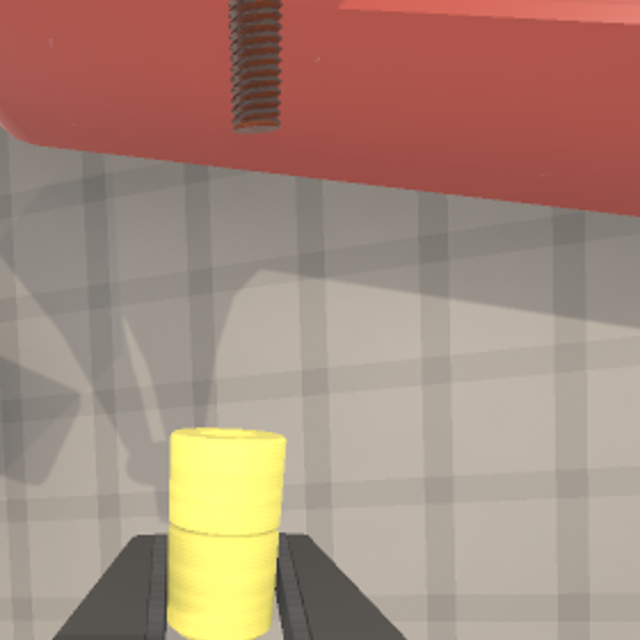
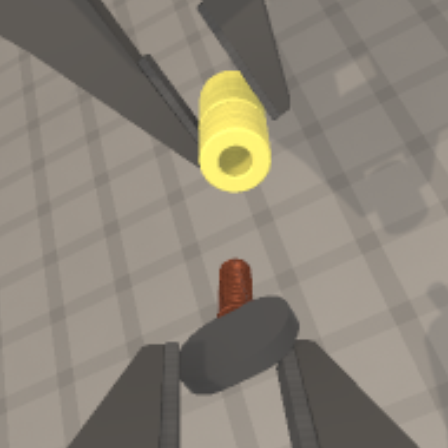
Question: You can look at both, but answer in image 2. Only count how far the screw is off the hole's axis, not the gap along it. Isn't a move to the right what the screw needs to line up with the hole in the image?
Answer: Yes

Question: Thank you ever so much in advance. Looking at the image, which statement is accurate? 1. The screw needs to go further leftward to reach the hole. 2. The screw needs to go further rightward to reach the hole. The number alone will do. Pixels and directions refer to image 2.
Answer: 2

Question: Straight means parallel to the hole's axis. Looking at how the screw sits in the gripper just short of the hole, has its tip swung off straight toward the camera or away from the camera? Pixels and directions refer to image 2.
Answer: Its tip has swung 11.8° away from the camera.
